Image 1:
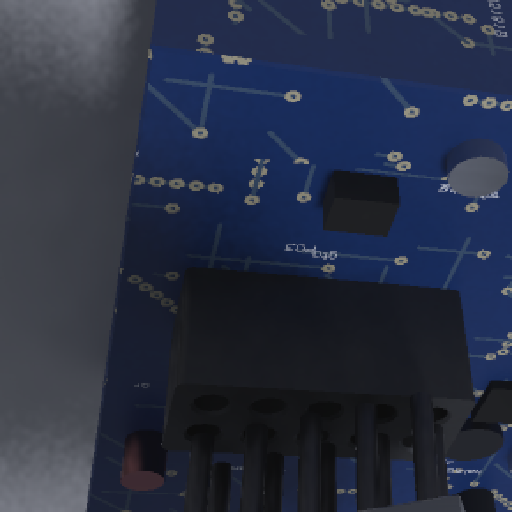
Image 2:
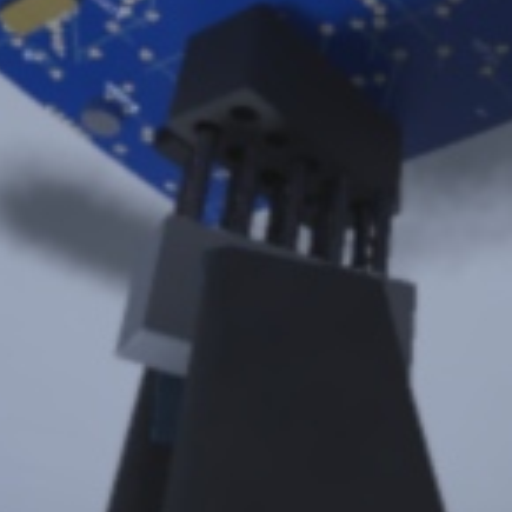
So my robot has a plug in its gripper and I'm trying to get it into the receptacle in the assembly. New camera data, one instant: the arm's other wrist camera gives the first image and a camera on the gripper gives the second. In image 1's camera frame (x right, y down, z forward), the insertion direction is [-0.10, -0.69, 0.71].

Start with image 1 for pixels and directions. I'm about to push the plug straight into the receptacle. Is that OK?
Not yet. Tilt the plug's back end 5° away from the viewer, pivoting on its leading end. Roll it 28° clockwise, as seen from its back end. Then push it straight in.
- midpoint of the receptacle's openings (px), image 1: (318, 425)
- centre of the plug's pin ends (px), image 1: (318, 433)
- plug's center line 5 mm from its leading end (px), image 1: (318, 484)
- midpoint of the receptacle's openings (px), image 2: (288, 172)
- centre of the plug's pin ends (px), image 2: (290, 174)
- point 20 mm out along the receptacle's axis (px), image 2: (266, 338)
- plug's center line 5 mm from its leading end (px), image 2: (284, 215)
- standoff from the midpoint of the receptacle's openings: 1 mm
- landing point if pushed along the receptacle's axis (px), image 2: (291, 170)
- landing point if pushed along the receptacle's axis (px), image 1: (318, 428)
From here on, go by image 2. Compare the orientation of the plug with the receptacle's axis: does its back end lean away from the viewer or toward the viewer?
away
